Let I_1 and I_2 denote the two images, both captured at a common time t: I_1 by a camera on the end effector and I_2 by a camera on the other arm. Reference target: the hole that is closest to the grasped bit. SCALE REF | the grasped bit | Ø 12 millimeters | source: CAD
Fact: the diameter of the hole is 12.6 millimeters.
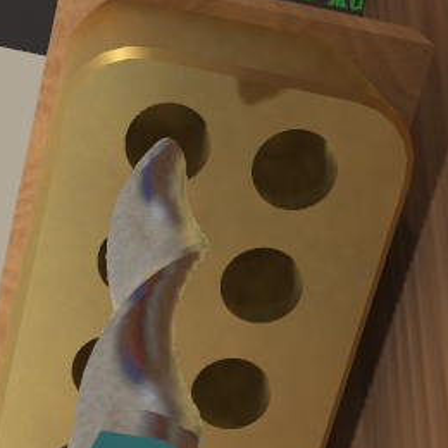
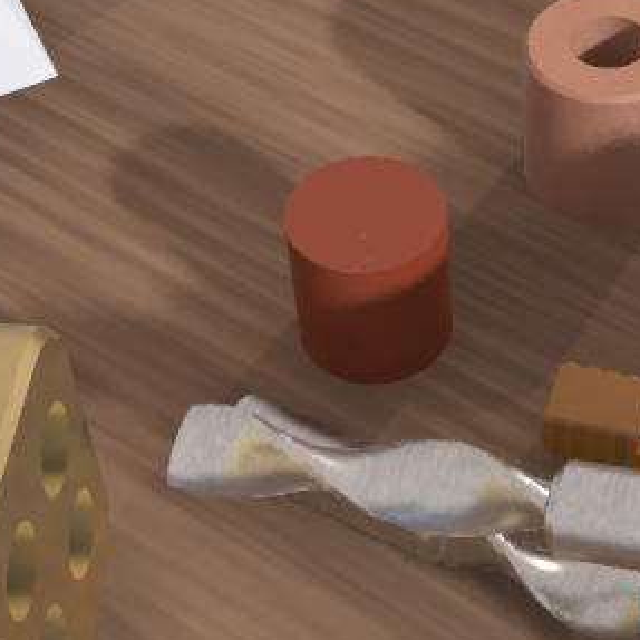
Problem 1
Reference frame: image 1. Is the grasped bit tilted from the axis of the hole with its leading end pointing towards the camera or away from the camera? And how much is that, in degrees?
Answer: 8.5 degrees towards
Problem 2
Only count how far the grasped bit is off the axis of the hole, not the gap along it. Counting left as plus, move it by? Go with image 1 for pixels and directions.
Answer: -1 mm
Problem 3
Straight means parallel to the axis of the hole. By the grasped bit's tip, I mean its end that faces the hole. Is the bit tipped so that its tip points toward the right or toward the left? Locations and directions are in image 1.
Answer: Its tip points toward the right.
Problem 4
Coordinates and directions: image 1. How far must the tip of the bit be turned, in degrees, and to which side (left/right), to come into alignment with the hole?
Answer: 7.6 degrees, left
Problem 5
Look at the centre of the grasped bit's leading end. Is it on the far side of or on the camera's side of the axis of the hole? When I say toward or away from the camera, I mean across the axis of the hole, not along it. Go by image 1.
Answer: camera's side
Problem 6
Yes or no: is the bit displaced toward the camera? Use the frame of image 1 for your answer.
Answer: Yes
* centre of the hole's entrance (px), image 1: (168, 144)
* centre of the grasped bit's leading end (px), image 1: (165, 178)
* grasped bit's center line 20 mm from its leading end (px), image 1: (155, 266)
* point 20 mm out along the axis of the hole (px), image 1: (176, 194)
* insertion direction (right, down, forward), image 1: [0.00, -0.30, 0.95]
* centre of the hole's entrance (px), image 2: (55, 449)
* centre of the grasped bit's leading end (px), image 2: (183, 444)
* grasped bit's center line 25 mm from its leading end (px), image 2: (367, 475)
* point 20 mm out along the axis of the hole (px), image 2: (206, 457)
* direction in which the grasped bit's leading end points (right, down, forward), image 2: [-0.95, -0.14, 0.29]
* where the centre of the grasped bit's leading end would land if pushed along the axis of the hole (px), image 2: (54, 438)
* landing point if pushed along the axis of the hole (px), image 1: (159, 137)
